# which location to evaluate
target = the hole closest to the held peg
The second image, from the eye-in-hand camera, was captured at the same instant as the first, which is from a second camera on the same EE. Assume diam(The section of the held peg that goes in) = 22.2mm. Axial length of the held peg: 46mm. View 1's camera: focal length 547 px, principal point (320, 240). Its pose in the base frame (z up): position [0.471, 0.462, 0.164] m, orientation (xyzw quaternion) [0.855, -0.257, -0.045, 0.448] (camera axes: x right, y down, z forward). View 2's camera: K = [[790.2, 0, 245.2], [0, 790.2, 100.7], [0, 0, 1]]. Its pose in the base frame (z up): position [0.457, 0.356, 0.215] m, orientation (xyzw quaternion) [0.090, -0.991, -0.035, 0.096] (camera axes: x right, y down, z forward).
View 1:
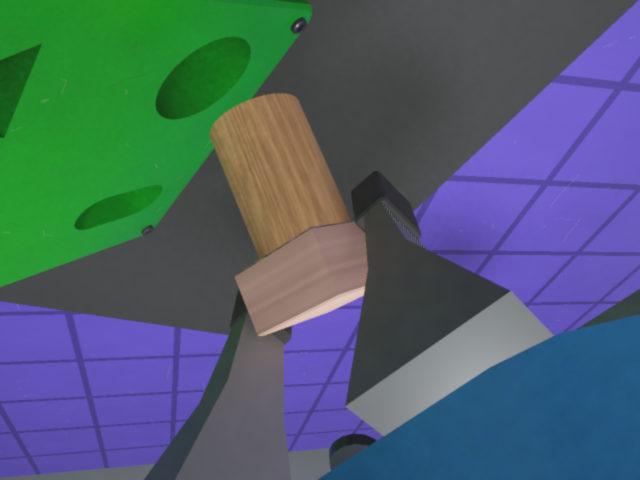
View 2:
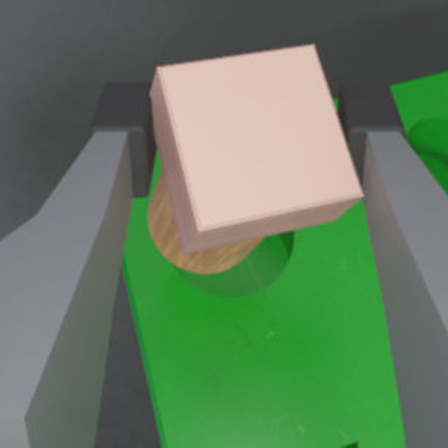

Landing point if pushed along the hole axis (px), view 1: (209, 63)
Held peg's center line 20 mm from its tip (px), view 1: (288, 197)
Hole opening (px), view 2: (230, 234)
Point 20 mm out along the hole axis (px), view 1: (253, 142)
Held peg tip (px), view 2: (204, 216)
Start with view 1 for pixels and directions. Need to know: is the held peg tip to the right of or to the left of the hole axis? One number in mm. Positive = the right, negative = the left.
3
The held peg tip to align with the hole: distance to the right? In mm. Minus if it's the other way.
-3
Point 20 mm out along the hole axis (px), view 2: (229, 194)
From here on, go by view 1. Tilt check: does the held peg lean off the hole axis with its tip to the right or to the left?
Right
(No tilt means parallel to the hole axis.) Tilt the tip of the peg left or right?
Left
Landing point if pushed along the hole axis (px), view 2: (207, 252)
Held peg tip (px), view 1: (255, 121)
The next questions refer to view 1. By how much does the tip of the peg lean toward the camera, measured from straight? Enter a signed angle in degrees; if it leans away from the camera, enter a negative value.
-4°
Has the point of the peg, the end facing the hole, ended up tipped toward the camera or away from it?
Away from it
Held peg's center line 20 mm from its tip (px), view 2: (224, 185)
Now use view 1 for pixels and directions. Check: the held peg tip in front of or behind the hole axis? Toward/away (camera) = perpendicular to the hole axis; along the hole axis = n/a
In front
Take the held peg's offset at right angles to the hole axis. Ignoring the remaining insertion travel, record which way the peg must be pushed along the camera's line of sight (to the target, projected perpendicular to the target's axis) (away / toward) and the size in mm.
Away, 5 mm
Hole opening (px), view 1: (204, 80)
